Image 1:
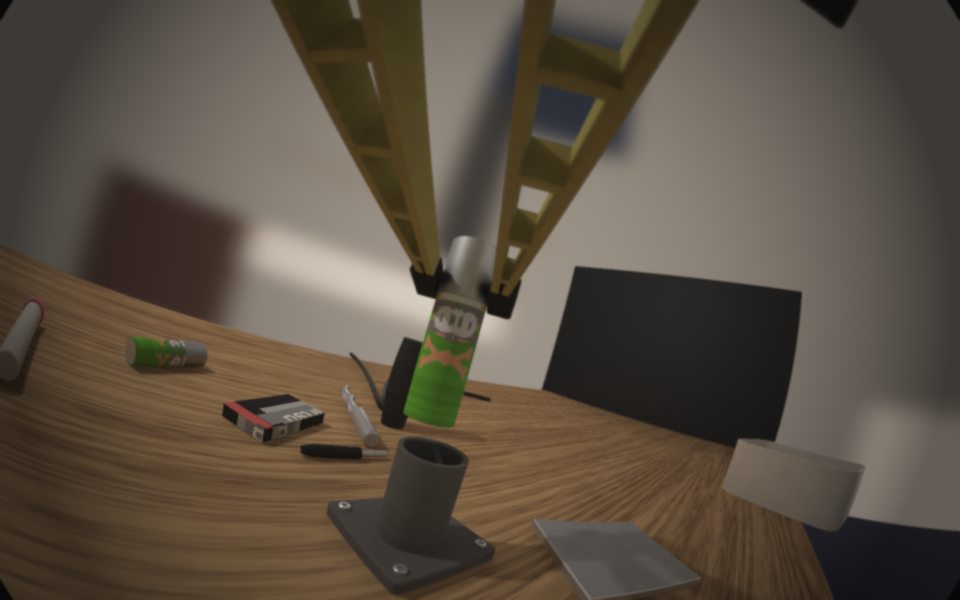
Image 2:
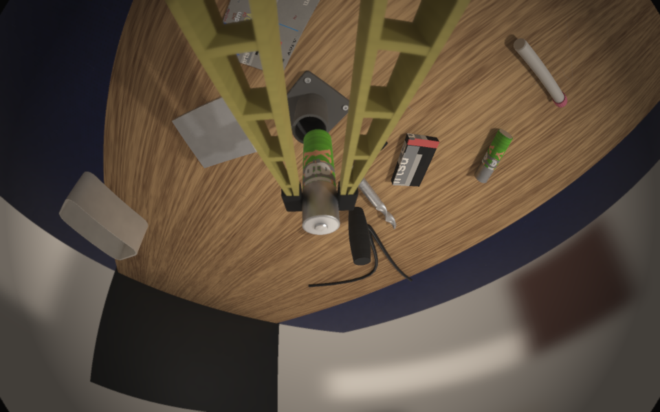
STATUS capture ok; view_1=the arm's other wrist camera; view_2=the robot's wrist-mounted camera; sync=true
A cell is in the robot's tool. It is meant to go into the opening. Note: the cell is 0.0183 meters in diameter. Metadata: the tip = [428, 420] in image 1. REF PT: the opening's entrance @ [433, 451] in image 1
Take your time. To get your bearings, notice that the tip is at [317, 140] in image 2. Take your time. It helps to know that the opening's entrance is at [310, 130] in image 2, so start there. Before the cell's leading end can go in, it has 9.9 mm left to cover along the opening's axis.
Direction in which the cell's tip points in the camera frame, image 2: [-0.06, -0.81, 0.58]
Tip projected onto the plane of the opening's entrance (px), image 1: [421, 445]
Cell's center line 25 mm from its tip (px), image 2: [318, 166]
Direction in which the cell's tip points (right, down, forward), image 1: [-0.26, 0.95, -0.19]
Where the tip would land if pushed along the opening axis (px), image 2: [317, 132]
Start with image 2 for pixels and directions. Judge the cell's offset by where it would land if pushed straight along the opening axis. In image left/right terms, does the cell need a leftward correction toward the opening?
Yes
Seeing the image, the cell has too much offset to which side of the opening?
The right
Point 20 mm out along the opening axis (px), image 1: [449, 398]
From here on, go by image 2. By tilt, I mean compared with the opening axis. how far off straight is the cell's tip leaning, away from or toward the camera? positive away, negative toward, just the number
-5°
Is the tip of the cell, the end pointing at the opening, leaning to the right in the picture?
No
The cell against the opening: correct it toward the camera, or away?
toward the camera
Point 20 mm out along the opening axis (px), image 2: [309, 147]
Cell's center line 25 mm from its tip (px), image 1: [447, 351]
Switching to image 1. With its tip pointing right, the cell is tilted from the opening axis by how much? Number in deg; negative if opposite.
1
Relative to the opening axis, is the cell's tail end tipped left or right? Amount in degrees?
1° left
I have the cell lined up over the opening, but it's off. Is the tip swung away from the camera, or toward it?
Toward the camera.
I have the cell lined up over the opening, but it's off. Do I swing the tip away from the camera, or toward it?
Away from the camera.
